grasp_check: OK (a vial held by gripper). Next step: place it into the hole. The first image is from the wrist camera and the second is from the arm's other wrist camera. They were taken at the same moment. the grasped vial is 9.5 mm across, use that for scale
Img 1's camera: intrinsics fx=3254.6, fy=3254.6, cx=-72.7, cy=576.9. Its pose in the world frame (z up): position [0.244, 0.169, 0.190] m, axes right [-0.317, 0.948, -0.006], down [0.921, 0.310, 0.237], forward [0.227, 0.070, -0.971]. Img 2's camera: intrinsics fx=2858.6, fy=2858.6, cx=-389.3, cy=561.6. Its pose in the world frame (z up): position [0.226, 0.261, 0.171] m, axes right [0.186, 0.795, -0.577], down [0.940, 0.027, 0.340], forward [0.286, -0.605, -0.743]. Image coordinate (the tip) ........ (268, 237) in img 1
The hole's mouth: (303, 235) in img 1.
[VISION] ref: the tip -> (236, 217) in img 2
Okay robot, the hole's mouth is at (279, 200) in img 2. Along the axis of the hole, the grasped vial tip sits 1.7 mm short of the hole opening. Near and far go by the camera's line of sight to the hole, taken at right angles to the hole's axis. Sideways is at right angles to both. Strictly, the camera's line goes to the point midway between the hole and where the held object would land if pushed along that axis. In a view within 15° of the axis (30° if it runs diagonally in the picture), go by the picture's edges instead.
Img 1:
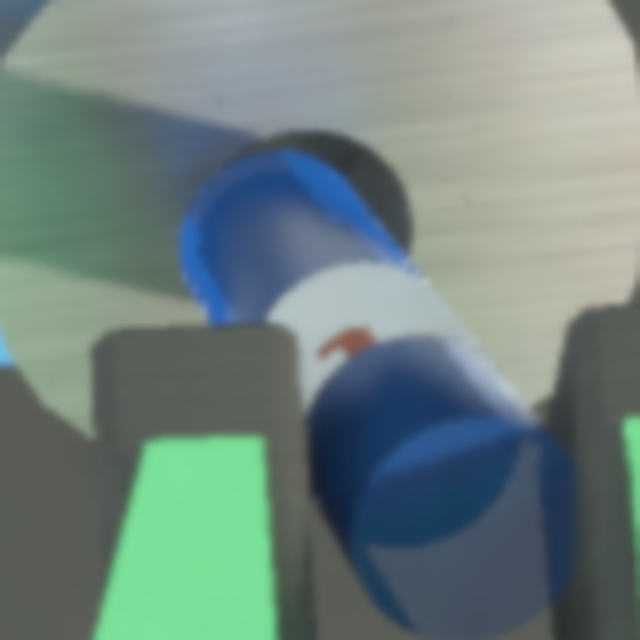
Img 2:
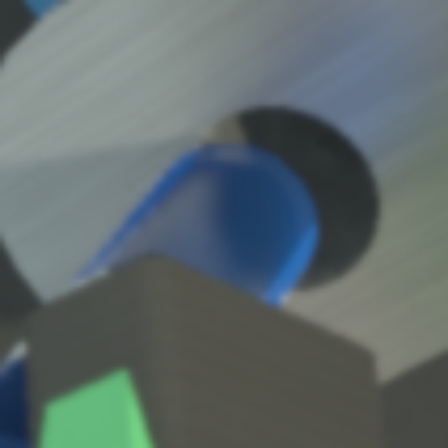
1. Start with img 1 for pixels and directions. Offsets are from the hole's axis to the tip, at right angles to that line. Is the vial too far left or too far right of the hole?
left
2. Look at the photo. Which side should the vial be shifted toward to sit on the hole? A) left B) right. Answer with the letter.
B
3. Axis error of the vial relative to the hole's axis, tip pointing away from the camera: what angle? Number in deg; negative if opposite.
0.7
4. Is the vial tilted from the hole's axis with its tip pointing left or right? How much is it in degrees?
left, 5.2 deg
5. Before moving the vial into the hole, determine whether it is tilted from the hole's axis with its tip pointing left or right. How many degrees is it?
left, 5.2 deg
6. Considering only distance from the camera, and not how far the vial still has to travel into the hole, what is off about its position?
It is too close to the camera
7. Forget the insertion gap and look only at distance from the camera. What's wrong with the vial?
Too close to the camera.
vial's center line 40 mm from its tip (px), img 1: (467, 527)
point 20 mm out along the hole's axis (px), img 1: (357, 379)
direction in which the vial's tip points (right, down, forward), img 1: [-0.10, -0.38, 0.92]
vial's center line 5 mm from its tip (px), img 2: (212, 249)
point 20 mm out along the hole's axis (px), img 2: (163, 361)
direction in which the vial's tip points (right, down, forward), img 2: [0.43, -0.44, 0.79]
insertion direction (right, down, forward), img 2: [0.47, -0.50, 0.73]
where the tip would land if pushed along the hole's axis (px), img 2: (245, 205)
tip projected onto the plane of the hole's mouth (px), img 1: (264, 226)
